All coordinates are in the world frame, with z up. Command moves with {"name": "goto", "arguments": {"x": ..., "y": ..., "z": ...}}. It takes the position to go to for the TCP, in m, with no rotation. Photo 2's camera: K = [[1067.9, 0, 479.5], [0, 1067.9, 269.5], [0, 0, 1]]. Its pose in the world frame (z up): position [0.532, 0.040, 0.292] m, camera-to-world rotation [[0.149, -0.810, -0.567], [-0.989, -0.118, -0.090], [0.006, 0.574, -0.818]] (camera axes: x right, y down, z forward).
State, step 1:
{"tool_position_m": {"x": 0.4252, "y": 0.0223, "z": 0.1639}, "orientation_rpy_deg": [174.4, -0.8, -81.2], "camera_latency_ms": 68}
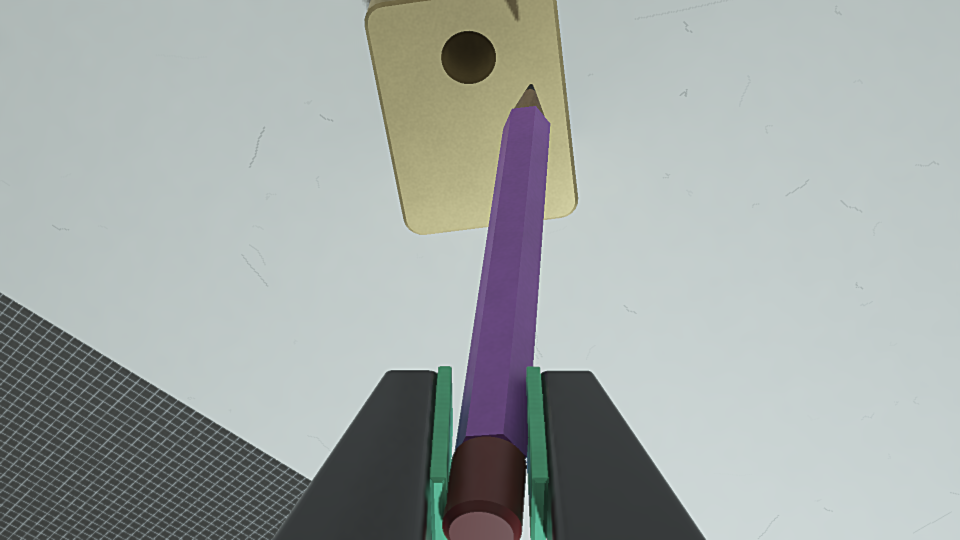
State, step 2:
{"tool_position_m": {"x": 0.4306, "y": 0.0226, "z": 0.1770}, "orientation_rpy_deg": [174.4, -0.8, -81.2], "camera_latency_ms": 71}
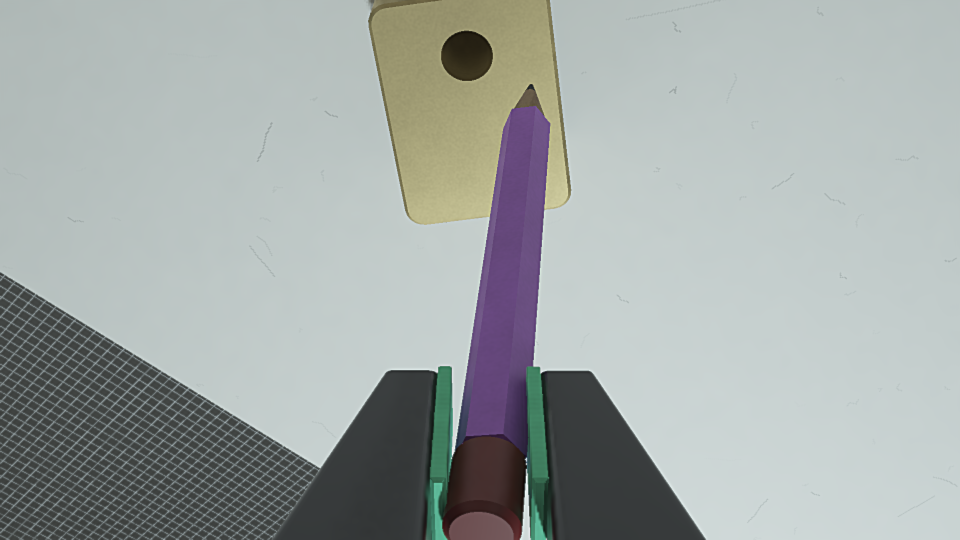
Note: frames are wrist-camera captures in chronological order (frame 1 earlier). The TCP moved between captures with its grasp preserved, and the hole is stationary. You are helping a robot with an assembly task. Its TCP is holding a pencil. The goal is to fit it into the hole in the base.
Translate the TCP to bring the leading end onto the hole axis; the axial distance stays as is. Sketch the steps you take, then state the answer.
Now at {"x": 0.4306, "y": 0.0226, "z": 0.1770}
Move by {"x": -0.0031, "y": 0.0145, "z": -0.0001}
x: 0.4306 - 0.0031 = 0.4275
y: 0.0226 + 0.0145 = 0.0371
z: 0.1770 - 0.0001 = 0.1769
Answer: {"name": "goto", "arguments": {"x": 0.4275, "y": 0.0371, "z": 0.1769}}
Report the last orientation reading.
[174.4, -0.8, -81.2]
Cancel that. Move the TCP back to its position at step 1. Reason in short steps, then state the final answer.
Now at {"x": 0.4306, "y": 0.0226, "z": 0.1770}
Move by {"x": -0.0054, "y": -0.0003, "z": -0.0131}
x: 0.4306 - 0.0054 = 0.4252
y: 0.0226 - 0.0003 = 0.0223
z: 0.1770 - 0.0131 = 0.1639
Answer: {"name": "goto", "arguments": {"x": 0.4252, "y": 0.0223, "z": 0.1639}}
